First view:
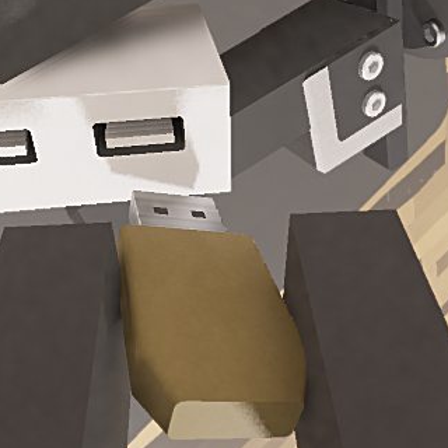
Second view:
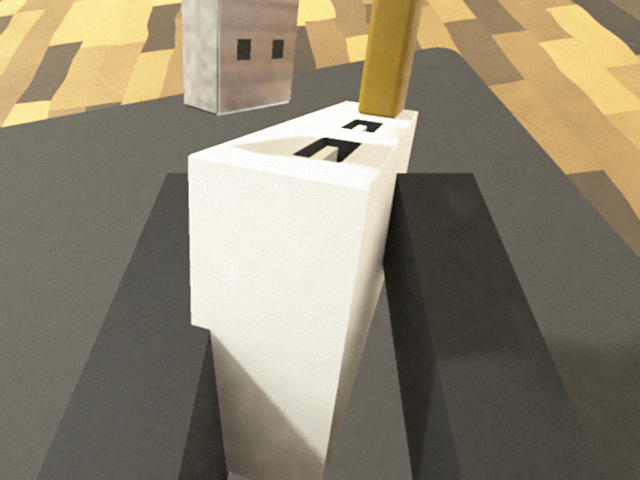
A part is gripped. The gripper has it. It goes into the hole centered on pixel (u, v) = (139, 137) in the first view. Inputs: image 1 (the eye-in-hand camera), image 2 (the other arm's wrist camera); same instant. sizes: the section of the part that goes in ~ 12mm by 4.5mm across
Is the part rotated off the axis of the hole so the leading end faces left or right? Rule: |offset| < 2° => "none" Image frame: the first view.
Left
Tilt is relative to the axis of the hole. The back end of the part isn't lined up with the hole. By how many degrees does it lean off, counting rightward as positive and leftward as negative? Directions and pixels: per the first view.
+5°
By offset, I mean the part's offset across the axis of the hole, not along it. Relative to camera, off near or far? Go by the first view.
Far
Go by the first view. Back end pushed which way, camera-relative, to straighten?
Away from the camera.
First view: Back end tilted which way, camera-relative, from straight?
Toward the camera.
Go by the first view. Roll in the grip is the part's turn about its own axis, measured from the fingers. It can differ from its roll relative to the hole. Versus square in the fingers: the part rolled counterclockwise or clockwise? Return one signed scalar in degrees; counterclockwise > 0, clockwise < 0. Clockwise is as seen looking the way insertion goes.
-14
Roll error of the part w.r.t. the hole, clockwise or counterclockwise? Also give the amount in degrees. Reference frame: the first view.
Clockwise, 15°
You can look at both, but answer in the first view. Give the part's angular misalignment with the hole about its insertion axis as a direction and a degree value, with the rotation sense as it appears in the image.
clockwise 15 deg
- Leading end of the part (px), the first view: [170, 207]
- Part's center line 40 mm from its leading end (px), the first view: [233, 411]
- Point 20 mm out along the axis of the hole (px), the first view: [145, 214]
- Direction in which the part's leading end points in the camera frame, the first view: [-0.20, -0.61, 0.76]
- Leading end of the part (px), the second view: [241, 104]
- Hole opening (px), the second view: [331, 148]
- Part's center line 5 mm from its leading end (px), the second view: [243, 53]
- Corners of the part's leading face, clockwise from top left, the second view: [182, 105], [259, 94], [291, 102], [217, 116]
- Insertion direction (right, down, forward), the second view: [-0.11, 0.91, 0.41]
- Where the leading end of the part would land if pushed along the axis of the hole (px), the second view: [240, 139]
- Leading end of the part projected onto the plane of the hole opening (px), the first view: [168, 194]
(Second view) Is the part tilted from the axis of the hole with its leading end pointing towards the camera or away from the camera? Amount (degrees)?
Away, 5°
